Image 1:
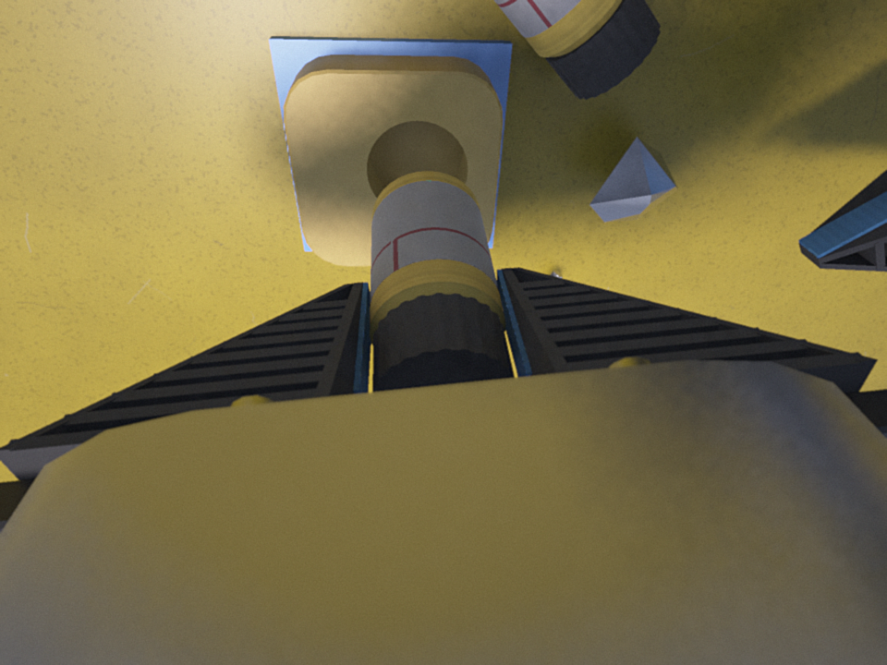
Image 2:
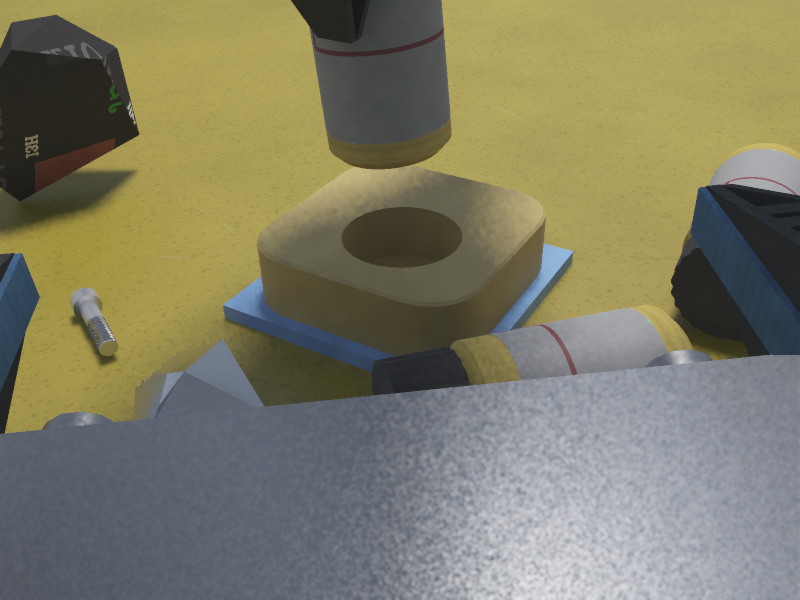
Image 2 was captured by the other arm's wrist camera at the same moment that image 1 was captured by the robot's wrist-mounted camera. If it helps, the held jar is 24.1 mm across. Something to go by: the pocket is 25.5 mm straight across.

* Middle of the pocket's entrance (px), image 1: (417, 172)
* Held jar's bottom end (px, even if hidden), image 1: (426, 215)
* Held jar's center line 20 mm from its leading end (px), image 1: (432, 272)
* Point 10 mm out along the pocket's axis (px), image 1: (419, 189)
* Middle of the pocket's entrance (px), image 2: (401, 235)
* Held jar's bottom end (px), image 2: (391, 148)
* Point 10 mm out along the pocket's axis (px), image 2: (401, 193)
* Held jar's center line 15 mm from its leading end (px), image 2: (382, 73)
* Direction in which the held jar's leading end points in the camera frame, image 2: [0.11, 0.84, 0.53]
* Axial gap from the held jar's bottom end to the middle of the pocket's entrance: 20 mm
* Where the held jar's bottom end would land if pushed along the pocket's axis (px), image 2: (393, 236)
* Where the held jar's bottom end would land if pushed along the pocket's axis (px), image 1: (422, 177)

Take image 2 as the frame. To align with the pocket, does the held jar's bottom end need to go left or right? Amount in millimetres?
2 mm right

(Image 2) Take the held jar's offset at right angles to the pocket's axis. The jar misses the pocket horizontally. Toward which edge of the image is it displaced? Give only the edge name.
left

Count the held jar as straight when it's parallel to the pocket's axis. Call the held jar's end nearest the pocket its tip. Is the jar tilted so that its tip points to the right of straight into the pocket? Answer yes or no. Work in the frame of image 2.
yes

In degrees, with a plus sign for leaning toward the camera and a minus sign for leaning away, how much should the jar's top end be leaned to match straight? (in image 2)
+2°

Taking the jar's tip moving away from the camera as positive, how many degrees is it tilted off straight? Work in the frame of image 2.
-2°

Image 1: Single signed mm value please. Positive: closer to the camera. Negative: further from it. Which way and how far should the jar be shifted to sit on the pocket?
1

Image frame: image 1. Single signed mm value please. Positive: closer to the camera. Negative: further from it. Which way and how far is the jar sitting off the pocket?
-1
